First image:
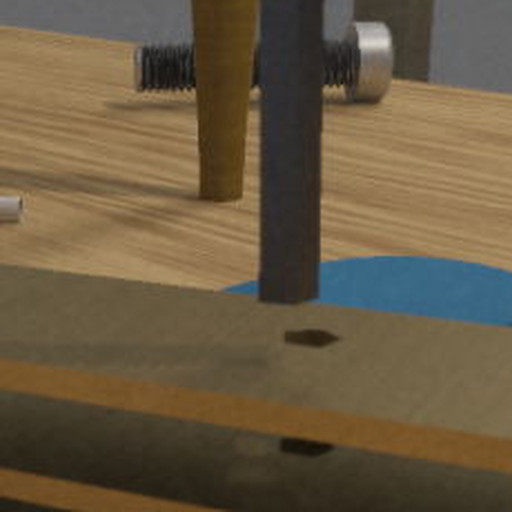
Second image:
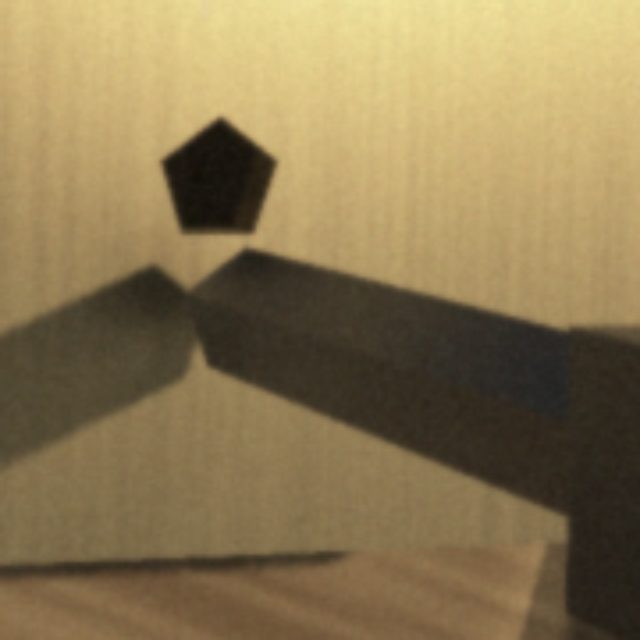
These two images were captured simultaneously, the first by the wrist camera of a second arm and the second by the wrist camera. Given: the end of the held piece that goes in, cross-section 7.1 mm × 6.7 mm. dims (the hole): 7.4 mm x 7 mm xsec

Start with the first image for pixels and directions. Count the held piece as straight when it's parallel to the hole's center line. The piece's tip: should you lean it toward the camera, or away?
away
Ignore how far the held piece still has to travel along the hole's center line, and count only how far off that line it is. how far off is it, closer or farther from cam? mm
closer, 6.2 mm
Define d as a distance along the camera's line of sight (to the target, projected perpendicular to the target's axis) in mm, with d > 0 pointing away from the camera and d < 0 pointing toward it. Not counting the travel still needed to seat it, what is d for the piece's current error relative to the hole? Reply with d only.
-6.2
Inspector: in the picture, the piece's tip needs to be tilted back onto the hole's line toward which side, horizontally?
Left
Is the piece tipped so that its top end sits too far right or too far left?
left
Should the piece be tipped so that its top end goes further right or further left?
right
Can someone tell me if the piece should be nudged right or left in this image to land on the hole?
It should be nudged right.
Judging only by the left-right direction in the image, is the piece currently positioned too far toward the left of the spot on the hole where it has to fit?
Yes
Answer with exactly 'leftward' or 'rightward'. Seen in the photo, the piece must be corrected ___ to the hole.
rightward
